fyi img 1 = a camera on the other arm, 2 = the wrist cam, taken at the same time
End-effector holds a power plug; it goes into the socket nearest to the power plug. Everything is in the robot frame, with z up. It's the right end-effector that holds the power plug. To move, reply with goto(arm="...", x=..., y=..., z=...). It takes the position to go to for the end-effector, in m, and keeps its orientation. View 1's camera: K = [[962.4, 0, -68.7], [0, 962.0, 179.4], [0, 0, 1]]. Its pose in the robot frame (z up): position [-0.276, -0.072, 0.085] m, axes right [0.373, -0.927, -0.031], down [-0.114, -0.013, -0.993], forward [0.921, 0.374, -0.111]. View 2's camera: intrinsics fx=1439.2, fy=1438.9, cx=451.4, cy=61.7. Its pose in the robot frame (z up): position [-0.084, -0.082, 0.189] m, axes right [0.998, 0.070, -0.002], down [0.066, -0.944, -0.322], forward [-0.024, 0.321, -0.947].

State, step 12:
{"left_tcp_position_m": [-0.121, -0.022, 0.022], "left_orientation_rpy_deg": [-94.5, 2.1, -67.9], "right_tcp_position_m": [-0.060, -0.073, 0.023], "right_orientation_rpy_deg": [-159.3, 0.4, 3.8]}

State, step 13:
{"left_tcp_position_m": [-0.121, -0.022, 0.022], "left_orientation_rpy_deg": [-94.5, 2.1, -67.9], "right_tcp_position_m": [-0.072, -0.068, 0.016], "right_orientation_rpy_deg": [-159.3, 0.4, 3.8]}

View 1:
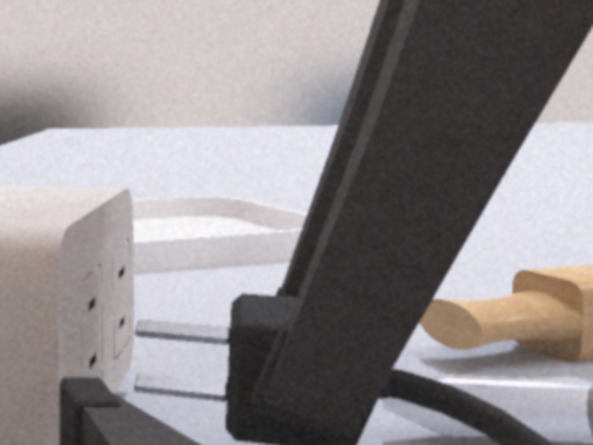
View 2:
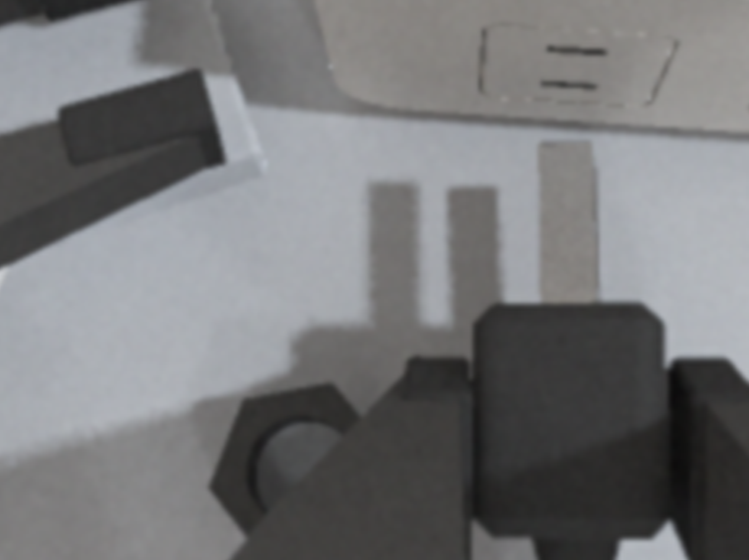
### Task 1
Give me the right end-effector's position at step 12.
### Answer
[-0.060, -0.073, 0.023]
